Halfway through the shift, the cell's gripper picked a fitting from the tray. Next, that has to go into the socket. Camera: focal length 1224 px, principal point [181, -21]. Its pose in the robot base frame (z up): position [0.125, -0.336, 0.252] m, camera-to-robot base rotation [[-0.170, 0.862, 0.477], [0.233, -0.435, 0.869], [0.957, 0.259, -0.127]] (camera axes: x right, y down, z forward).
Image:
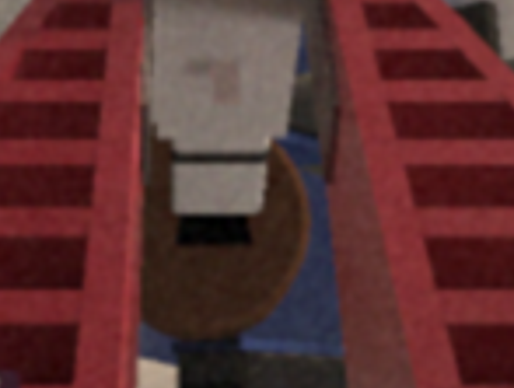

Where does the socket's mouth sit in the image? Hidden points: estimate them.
[213, 223]
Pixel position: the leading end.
[215, 192]
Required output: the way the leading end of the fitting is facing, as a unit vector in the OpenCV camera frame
[-0.01, 0.62, 0.79]
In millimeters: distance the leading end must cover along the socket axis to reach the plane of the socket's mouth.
Can't tell exactly from nearly end-on: probably 20 to 40 mm. A look from the side would settle it.
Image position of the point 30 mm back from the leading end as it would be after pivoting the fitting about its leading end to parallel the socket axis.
[218, 139]
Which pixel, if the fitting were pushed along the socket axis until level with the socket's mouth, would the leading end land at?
[214, 224]
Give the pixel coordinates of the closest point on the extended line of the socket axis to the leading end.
[215, 191]
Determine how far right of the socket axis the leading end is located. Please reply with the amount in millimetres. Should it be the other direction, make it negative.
0.1
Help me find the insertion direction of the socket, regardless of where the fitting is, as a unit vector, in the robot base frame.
[0.75, 0.67, -0.01]
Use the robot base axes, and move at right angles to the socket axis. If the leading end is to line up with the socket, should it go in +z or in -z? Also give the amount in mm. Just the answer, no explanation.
-z, 0.1 mm
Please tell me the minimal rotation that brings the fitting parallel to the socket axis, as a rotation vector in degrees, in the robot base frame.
[-2, 3, 17]
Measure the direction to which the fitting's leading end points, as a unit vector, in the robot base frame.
[0.91, 0.41, 0.05]
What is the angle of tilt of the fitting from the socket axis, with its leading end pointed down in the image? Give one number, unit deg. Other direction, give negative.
18
